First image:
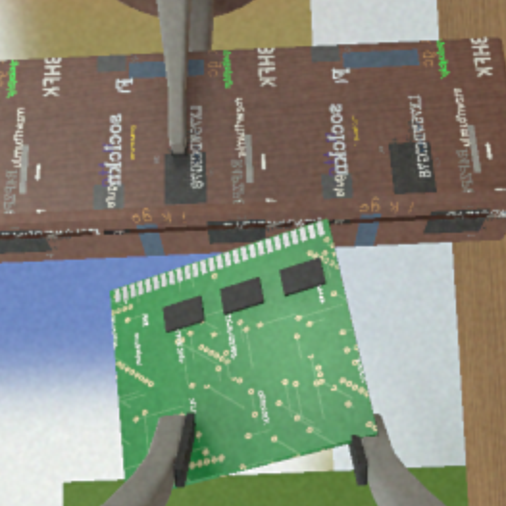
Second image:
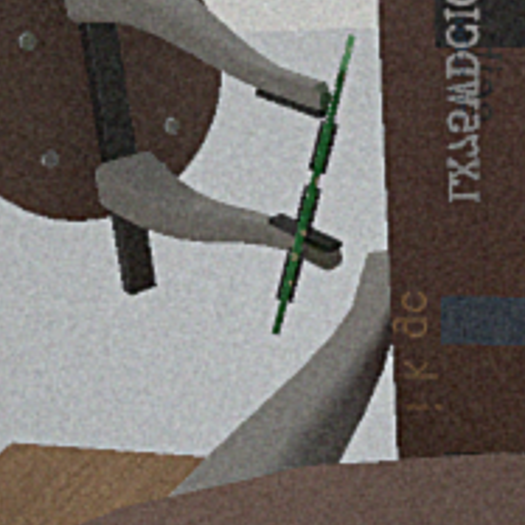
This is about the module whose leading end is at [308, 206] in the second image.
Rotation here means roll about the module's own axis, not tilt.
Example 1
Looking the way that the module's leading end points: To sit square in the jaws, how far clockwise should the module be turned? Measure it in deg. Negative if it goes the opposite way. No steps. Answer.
17
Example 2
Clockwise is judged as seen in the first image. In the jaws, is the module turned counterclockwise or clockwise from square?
Counterclockwise
